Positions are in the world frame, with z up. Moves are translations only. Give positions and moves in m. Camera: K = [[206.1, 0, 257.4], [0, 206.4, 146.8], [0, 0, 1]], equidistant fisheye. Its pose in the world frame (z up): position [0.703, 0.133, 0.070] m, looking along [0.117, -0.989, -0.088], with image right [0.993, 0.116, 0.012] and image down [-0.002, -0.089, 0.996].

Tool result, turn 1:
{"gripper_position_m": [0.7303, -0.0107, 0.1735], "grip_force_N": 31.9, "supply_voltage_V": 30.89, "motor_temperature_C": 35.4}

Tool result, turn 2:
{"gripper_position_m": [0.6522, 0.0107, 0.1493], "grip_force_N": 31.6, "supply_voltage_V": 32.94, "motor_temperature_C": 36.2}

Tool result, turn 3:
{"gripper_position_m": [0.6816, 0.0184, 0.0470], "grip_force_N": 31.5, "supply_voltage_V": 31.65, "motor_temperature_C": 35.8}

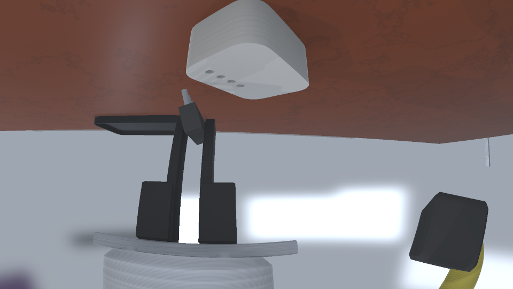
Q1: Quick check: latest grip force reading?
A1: 31.5 N
